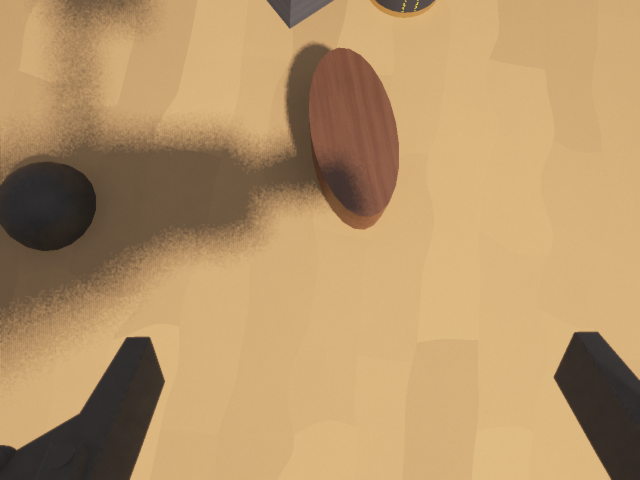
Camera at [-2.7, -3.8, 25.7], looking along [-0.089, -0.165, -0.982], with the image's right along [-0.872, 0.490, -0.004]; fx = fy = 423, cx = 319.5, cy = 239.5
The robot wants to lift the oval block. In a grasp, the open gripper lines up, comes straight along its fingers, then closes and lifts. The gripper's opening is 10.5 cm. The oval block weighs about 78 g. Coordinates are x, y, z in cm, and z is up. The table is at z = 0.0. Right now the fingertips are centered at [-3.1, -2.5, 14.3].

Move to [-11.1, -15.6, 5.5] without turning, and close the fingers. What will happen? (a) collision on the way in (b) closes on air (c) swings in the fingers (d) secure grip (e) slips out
b

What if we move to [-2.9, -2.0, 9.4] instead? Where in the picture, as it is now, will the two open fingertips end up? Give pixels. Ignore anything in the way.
[208, 363] and [490, 359]

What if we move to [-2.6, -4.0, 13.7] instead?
[126, 318] and [503, 314]

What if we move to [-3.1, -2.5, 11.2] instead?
[193, 351] and [510, 348]

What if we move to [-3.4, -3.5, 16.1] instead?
[121, 321] and [594, 315]

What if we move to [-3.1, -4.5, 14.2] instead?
[128, 293] and [516, 288]

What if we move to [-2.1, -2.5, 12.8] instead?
[147, 372] and [505, 368]

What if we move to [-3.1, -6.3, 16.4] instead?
[51, 217] and [516, 211]
